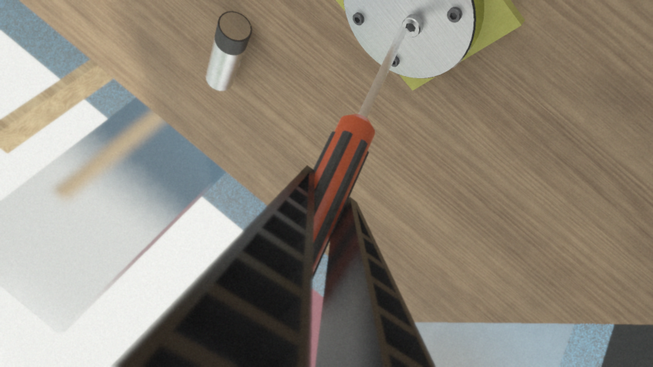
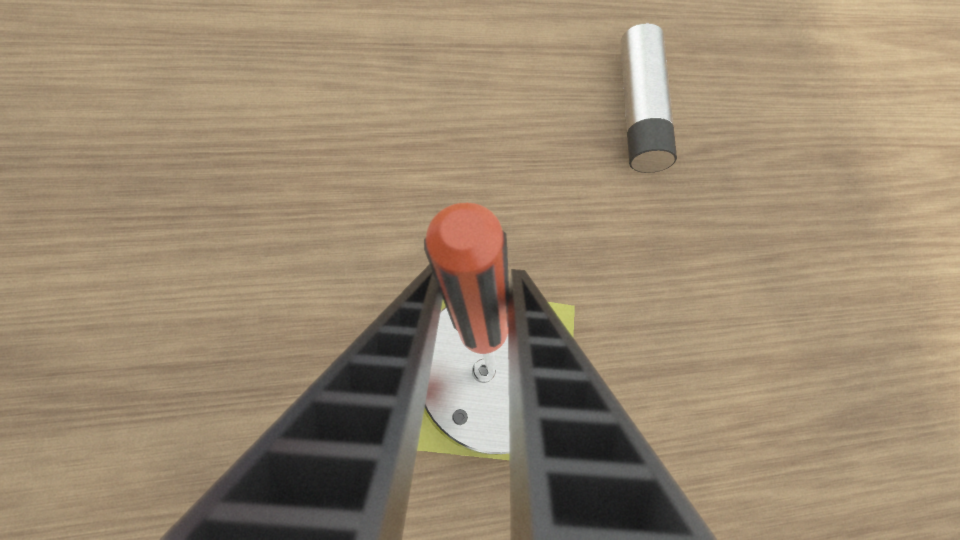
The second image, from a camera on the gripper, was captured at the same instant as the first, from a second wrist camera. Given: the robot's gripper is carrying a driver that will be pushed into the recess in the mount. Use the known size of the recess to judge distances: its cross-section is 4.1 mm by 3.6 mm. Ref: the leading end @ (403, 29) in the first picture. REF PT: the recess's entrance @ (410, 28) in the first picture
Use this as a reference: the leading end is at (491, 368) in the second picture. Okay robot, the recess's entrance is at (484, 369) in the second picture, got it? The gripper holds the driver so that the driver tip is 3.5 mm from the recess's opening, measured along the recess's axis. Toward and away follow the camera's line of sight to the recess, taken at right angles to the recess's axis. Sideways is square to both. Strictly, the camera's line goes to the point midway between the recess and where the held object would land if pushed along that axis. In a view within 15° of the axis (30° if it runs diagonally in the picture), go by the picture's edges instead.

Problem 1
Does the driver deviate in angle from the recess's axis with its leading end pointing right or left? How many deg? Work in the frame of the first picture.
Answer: Left, 14°

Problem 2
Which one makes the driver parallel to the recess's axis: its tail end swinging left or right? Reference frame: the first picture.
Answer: Left

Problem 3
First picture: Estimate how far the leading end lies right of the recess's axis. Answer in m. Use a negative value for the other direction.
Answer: -0.0018

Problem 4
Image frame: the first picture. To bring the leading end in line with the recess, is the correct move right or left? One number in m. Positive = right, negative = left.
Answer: 0.0018

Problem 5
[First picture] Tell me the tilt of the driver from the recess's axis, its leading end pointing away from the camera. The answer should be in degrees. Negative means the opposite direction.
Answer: -3

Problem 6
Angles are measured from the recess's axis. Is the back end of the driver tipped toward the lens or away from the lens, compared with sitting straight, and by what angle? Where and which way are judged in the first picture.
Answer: Away from the lens, 3°

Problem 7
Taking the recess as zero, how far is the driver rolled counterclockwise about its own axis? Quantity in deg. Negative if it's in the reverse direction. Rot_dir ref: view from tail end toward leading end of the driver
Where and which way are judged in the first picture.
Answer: 1
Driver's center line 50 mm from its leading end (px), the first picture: (357, 127)
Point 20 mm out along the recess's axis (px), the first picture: (385, 55)
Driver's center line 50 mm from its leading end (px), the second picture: (483, 329)
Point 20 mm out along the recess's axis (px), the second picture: (496, 359)
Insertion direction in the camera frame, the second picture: [-0.19, 0.32, 0.93]
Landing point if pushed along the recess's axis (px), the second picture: (489, 369)
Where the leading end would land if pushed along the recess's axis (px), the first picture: (407, 25)
